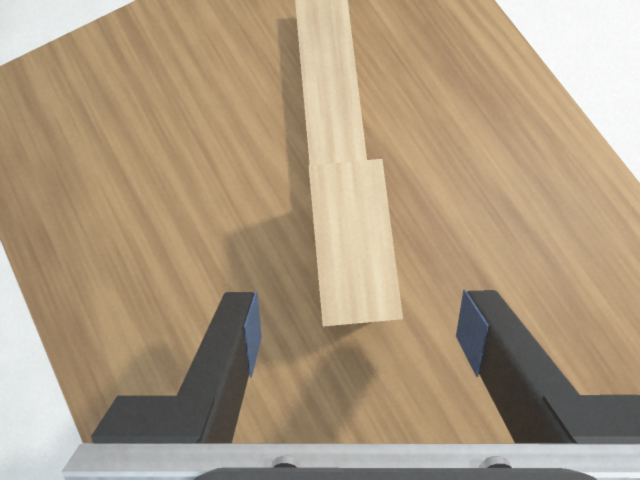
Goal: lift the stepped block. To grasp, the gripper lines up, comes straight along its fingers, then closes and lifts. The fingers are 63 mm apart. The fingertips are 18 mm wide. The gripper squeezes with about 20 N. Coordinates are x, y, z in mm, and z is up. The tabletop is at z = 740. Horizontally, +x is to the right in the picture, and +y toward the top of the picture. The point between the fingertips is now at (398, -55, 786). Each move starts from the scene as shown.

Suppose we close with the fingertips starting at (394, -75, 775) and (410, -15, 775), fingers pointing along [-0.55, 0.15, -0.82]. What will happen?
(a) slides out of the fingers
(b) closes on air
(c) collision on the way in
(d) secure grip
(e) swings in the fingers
c

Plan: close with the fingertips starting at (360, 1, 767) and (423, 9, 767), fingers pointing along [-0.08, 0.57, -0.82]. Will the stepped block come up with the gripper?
Yes.

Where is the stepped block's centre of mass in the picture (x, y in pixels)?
(342, 191)
